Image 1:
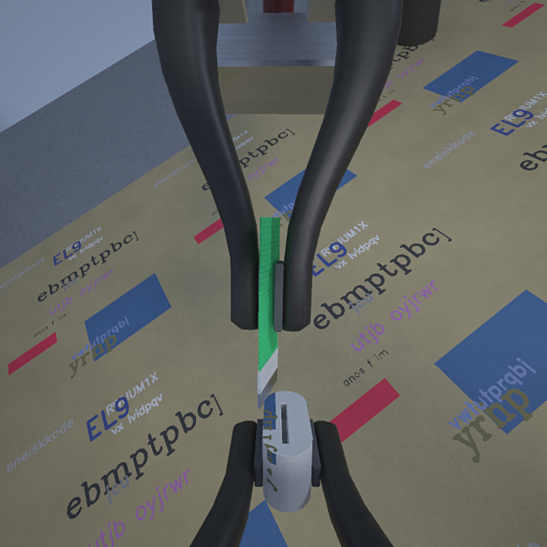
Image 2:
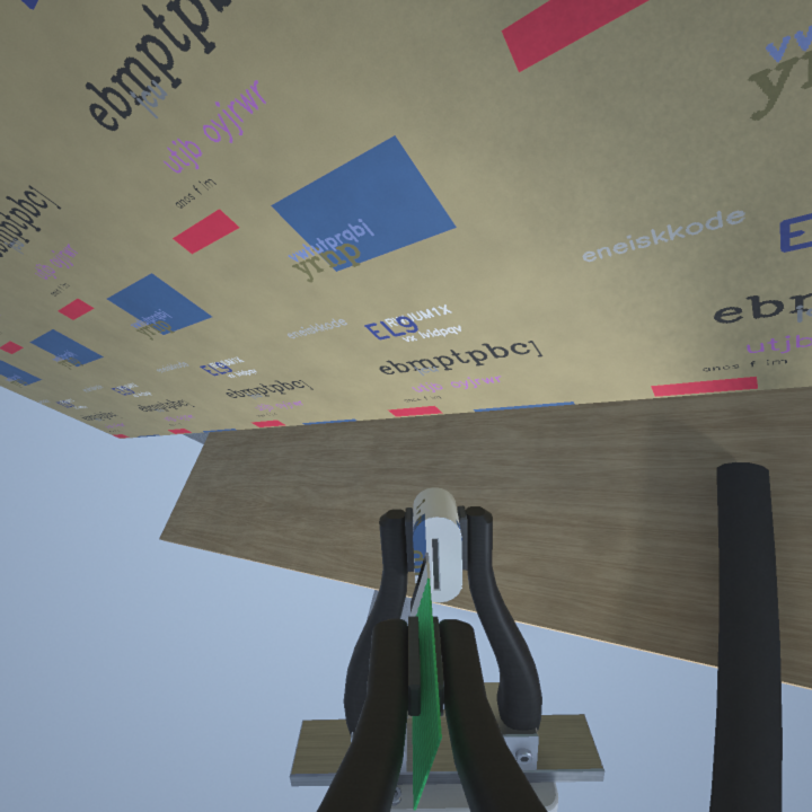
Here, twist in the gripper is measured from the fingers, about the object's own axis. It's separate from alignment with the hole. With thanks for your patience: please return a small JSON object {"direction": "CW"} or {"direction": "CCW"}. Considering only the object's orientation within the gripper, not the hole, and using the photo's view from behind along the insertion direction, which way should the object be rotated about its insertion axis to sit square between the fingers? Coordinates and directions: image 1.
{"direction": "CCW"}
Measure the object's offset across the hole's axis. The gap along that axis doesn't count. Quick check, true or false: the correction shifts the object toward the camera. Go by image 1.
True
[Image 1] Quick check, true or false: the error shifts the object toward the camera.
False
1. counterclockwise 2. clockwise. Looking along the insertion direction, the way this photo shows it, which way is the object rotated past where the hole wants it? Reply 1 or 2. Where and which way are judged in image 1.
2
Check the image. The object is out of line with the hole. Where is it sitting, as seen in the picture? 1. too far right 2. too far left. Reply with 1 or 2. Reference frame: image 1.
2
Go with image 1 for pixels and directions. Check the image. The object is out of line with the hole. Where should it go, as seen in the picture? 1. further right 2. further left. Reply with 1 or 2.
1
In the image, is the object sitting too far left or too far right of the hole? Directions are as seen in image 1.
Left
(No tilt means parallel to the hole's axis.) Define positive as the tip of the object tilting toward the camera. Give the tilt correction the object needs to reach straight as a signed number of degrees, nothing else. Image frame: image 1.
-2
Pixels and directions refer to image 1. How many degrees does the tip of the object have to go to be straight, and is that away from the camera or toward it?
2°, away from the camera
